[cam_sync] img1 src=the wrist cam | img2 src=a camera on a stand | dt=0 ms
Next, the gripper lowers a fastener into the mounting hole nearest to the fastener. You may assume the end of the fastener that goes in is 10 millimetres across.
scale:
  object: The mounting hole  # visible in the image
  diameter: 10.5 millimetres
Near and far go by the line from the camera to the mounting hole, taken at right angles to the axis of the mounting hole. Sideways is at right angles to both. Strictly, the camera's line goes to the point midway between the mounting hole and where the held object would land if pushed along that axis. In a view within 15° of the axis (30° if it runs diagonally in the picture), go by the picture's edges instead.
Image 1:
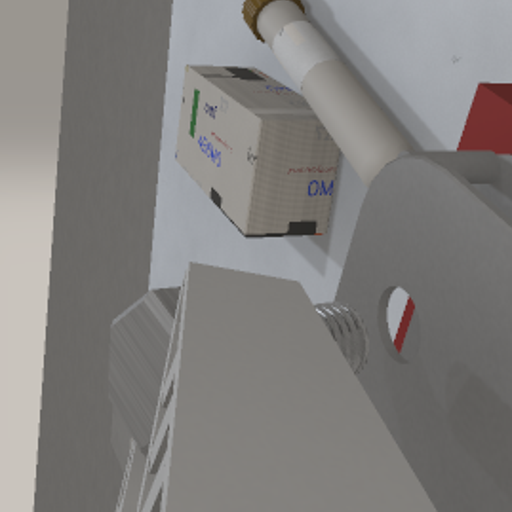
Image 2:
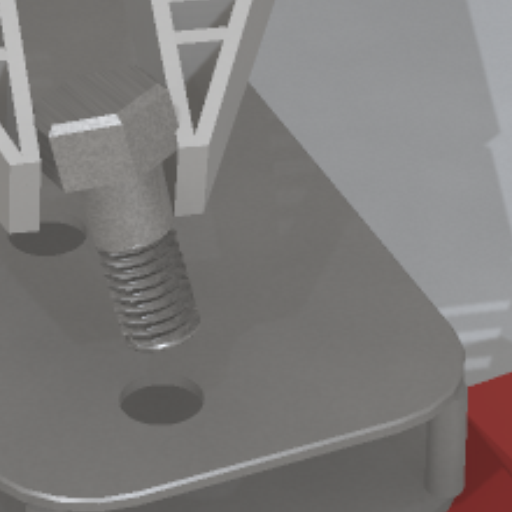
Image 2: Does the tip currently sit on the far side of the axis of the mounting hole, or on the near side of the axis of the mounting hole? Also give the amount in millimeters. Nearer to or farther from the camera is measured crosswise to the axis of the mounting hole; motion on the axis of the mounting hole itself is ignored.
1 mm to the far side

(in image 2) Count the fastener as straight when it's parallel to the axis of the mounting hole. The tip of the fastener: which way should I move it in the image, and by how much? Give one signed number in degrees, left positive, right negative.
14.1°

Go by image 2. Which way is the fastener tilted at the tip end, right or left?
Right

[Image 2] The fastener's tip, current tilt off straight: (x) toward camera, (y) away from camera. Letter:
x

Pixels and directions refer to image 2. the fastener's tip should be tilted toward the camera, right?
no

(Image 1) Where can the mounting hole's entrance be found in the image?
(398, 324)

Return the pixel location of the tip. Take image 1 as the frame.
(343, 338)

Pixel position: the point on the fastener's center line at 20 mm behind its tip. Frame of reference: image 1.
(229, 358)

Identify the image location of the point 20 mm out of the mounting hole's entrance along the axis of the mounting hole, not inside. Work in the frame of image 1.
(269, 337)

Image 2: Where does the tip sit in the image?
(163, 333)

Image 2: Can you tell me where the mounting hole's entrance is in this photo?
(161, 399)

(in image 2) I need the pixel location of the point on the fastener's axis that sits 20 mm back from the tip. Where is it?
(121, 188)

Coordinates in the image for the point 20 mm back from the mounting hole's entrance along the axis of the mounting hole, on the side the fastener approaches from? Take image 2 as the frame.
(160, 265)

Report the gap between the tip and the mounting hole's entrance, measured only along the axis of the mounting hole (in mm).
9

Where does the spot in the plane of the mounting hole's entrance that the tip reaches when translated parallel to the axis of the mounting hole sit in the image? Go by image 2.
(163, 393)

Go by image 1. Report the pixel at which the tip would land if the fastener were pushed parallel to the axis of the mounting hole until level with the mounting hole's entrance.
(400, 332)
